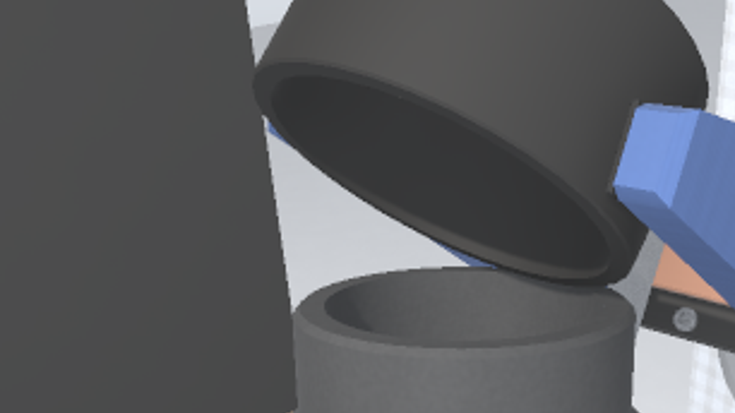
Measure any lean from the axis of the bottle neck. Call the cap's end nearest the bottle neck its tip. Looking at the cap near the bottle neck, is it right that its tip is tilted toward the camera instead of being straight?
Yes
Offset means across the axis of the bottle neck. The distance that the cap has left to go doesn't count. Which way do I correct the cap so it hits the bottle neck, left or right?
right
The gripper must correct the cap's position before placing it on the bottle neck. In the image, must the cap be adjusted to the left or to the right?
To the right
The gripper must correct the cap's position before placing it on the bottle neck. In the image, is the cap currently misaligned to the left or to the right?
To the left
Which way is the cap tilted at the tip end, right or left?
Left
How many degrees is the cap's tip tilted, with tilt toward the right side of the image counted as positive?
-26°
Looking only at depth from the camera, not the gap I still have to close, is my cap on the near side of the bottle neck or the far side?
It's on the near side.
